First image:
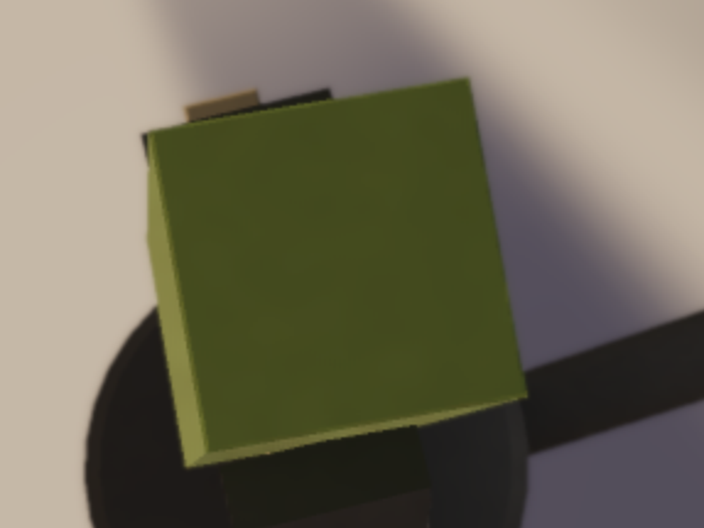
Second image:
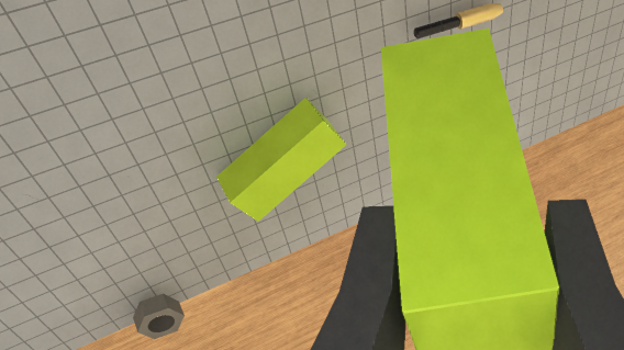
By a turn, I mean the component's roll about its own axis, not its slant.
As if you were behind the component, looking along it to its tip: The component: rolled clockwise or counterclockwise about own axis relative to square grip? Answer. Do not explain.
counterclockwise
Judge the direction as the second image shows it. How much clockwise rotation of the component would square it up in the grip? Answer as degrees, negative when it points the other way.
3
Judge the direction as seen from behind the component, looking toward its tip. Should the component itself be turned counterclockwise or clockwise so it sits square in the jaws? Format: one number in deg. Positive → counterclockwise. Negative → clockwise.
-3
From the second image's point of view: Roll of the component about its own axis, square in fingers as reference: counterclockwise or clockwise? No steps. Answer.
counterclockwise
